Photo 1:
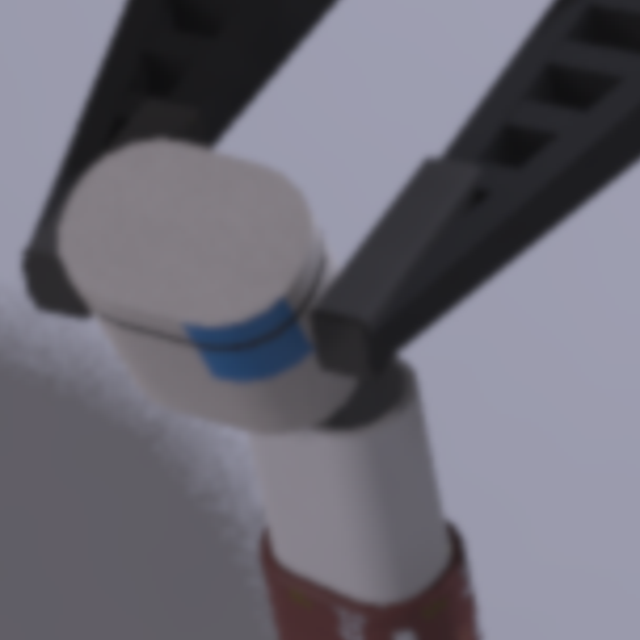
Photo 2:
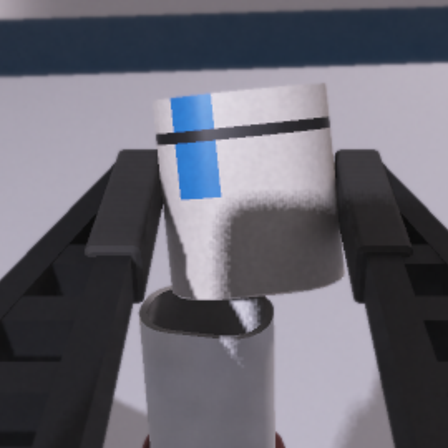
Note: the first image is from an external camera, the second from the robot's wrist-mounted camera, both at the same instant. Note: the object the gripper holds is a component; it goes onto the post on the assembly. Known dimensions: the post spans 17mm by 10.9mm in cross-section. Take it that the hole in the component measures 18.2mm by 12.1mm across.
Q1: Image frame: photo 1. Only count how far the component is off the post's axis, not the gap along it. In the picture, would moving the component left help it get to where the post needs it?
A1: No

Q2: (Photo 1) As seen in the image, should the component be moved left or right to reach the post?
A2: Right

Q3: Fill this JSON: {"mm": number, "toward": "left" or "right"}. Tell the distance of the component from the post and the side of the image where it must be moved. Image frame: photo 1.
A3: {"mm": 5.9, "toward": "right"}

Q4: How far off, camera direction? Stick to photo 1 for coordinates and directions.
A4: 3.1 mm too far from the camera.

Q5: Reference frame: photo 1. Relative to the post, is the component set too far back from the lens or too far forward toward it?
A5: Too far back from the lens, 3.1 mm.

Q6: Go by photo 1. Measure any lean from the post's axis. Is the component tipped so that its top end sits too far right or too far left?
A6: left

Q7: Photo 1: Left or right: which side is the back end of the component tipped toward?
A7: Left

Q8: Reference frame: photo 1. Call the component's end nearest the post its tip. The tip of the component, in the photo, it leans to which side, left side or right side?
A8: right

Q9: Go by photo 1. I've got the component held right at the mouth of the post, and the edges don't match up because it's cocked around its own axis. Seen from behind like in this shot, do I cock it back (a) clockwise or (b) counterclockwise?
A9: a

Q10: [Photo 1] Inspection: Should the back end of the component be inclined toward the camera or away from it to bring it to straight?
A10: The back end should be inclined 19° away from the camera.

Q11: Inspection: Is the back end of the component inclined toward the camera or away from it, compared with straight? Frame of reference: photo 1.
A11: The back end is inclined 19° toward the camera.

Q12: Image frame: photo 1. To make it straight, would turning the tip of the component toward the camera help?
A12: Yes
